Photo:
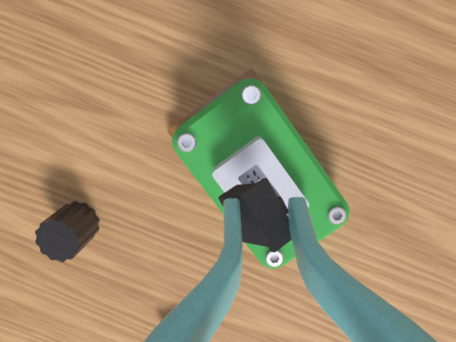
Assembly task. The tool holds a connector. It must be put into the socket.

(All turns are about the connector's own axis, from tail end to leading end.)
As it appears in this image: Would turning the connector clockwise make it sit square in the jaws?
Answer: Yes
